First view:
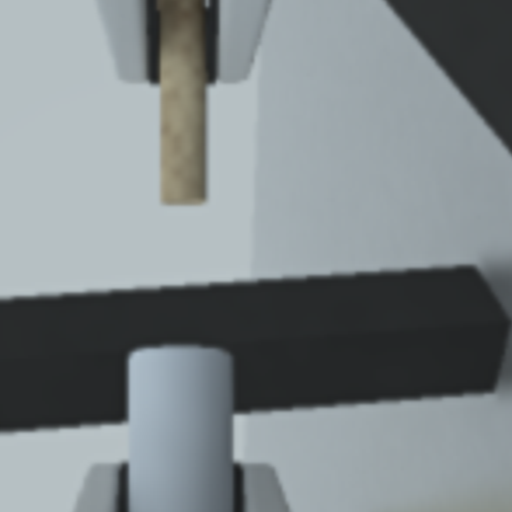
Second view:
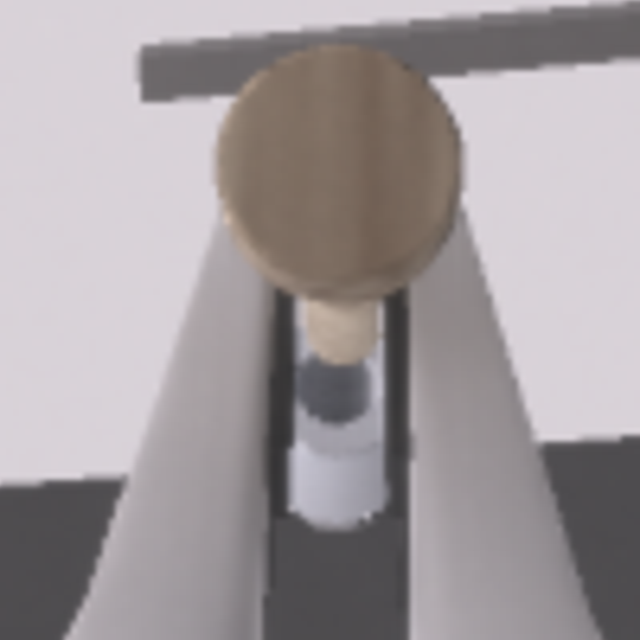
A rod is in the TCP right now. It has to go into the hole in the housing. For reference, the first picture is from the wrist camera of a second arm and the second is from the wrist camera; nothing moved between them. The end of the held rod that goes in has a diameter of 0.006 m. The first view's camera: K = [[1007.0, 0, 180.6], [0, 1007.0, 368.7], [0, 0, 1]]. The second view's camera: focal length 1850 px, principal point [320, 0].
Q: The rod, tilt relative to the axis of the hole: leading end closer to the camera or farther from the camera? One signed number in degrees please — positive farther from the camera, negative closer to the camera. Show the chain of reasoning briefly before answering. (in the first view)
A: Leading end at [184, 202]
20 mm back along its center line: [182, 46]
If it were straight, that would be at [184, 54]
The difference has a component of 8.8 px closer to the camera
At about 3.36 px/mm, that's 8.8 / 3.36 = 2.6 mm
Its rear end leans asin(2.6 / 20) = 7° that way, so its leading end points farther from the camera
Final answer: +7

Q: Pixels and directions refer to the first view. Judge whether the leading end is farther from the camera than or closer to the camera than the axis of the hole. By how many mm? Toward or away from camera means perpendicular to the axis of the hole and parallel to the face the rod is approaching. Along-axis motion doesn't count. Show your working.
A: The first view: leading end at [184, 202], hole at [181, 353]
The second view: leading end at [343, 327], hole at [337, 385]
Let g be the gap along the axis, d the offset away from the first view's camera, and s the offset to the right in the first view
s ≈ 0.4 mm
In the first view it looks 19.5 mm out along the axis: 0.99 g - 0.14 d = 19.5
In the second view it looks 4.5 mm out along the axis: 0.32 g + 0.95 d - 0.01 s = 4.5
Solving: g = 19.4 mm, d = -1.8 mm
Final answer: 1.8 mm closer

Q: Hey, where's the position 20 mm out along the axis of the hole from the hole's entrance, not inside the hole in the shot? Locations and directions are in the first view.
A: [181, 202]

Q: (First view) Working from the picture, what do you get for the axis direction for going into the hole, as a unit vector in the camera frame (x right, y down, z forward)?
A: [0.00, 0.99, -0.12]

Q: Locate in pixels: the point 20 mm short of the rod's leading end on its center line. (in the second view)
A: [341, 263]

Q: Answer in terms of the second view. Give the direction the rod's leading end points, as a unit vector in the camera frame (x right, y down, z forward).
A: [0.02, 0.39, 0.92]

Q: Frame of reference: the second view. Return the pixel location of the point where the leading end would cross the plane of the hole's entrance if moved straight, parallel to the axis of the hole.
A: [341, 404]

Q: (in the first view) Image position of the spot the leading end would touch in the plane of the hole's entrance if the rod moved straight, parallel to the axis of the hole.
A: [184, 351]
